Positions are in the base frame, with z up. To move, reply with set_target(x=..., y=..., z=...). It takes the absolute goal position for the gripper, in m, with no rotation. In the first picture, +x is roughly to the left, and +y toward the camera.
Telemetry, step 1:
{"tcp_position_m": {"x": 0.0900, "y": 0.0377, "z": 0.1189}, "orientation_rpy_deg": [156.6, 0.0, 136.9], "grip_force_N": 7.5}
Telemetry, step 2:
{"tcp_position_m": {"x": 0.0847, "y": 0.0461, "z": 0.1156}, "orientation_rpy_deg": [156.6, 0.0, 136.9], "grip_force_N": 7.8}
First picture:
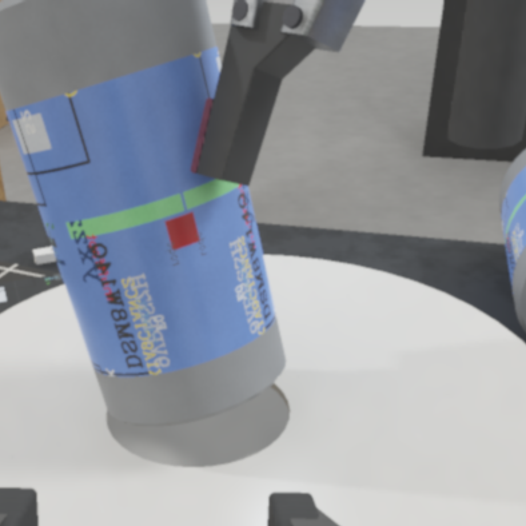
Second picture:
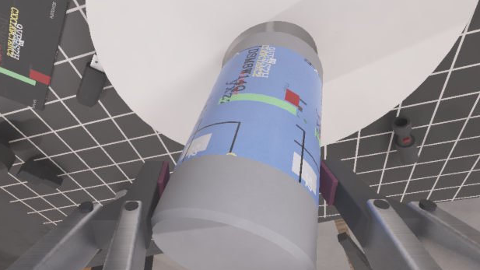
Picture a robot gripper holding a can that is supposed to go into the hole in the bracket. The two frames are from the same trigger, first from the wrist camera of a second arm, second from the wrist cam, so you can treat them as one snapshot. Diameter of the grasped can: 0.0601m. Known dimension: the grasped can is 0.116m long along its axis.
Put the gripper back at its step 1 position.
set_target(x=0.0900, y=0.0377, z=0.1189)

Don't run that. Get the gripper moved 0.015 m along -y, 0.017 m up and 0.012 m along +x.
set_target(x=0.0967, y=0.0311, z=0.1326)

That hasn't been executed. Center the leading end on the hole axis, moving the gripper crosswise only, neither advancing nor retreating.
set_target(x=0.0847, y=0.0458, z=0.1156)
